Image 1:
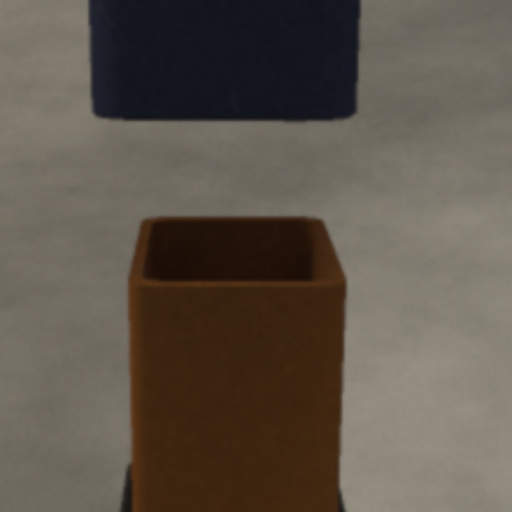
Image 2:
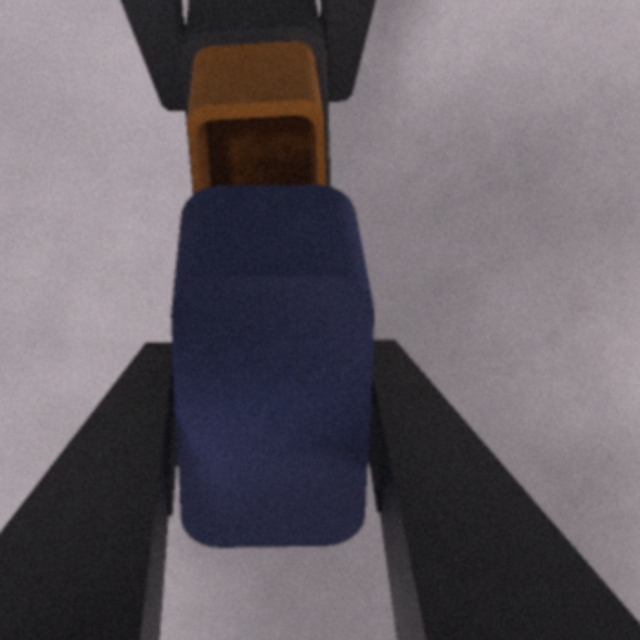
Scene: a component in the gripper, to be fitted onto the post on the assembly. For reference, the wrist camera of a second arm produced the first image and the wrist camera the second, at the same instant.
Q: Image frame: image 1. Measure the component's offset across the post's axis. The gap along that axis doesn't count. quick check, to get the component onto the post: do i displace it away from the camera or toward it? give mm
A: toward the camera, 8.1 mm
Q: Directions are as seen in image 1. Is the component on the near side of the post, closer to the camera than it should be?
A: No
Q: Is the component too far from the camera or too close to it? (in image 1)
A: Too far from the camera, by 8.1 mm.
